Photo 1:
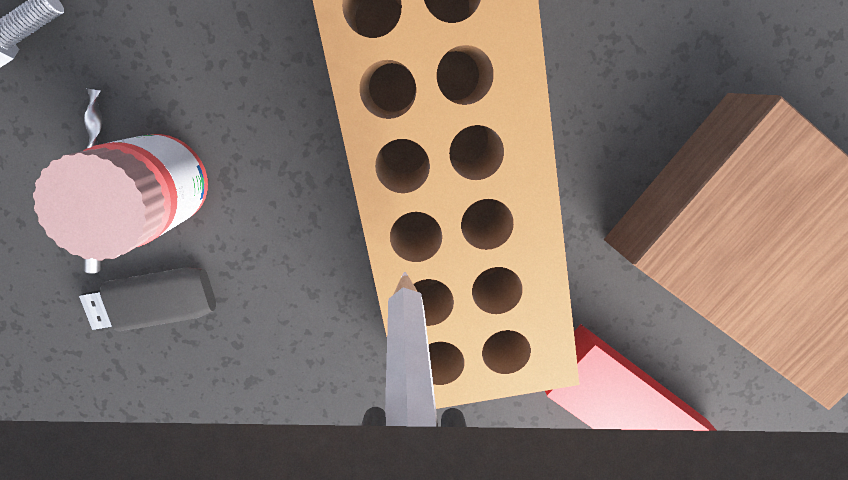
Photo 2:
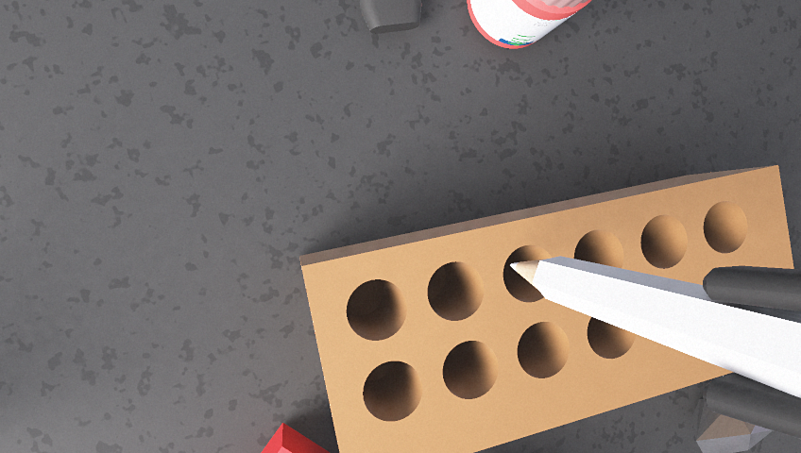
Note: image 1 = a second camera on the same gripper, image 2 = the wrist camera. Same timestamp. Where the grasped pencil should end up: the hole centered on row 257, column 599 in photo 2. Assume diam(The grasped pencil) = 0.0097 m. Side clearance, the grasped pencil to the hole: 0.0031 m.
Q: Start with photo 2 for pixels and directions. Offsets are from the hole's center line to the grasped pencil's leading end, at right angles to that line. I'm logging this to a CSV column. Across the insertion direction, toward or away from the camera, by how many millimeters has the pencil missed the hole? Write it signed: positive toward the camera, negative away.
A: 29.7
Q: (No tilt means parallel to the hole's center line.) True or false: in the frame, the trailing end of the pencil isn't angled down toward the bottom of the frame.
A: False
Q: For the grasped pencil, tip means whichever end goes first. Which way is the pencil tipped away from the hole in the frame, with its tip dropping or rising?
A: rising
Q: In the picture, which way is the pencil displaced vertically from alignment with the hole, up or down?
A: Down
